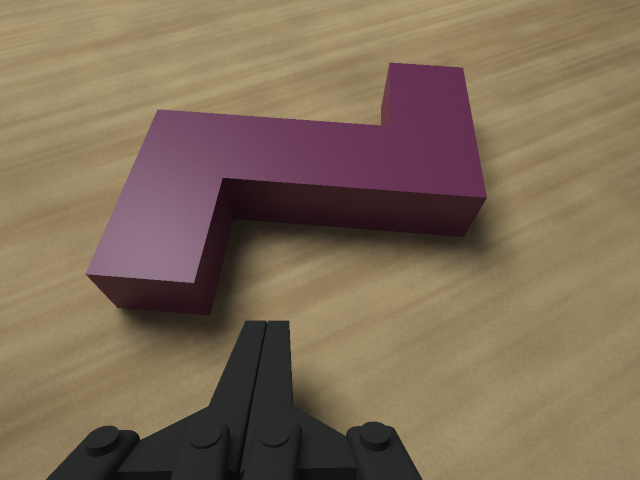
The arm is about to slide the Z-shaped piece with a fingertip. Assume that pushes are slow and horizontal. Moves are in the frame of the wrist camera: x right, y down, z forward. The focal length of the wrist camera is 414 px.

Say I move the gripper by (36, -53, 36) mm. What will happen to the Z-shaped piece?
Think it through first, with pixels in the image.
The push goes from (268, 353) to (385, 169).
In the image, it goes mostly up.
The center of mass is at (311, 173).
The push's line passes right of the center of mass.
Pushing up, right of the center of mass, turns it counterclockwise.
Answer: It slides, and turns counterclockwise by about 15° (seen from above).
